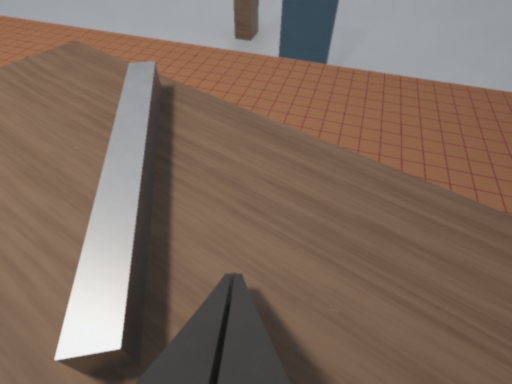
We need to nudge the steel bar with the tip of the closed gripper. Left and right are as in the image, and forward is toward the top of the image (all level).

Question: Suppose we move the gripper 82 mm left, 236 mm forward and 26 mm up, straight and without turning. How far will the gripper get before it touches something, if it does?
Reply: All the way

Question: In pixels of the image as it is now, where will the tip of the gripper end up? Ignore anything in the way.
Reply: [162, 46]

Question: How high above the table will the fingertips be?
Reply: 37 mm

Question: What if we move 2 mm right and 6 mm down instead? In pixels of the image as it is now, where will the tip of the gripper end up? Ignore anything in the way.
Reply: [237, 286]

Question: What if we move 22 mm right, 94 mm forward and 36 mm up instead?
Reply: [271, 123]
